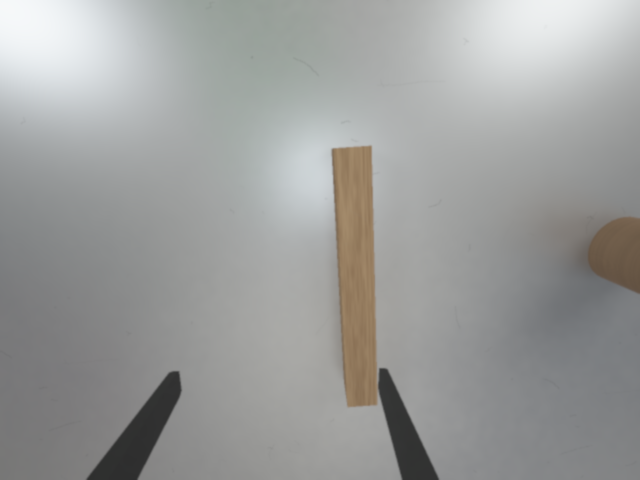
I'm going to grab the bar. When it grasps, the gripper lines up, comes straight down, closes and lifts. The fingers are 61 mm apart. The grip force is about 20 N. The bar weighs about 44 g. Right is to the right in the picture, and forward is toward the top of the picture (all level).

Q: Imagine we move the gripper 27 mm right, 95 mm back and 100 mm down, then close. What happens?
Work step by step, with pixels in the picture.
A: Open fingertips: (293, 400) and (383, 398)
Their height above the table: 9 mm
Way in: clear.
Between the pads: nothing. They close 3 mm to the side of it.
Answer: The fingers miss it, and close on air.
